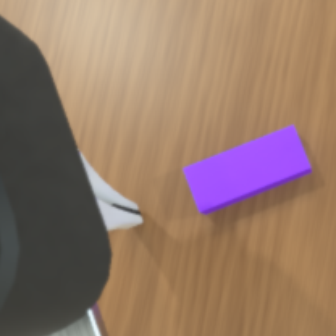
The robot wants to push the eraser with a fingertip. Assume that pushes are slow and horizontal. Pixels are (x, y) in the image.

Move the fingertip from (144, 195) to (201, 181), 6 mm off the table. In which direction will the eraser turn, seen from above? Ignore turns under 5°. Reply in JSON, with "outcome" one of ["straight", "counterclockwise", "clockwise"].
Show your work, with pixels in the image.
In the image, it goes mostly right.
The center of mass is at (249, 170).
The push's line passes through the center of mass.
Pushing right, through the center of mass, slides it with almost no turn.
Answer: {"outcome": "straight"}
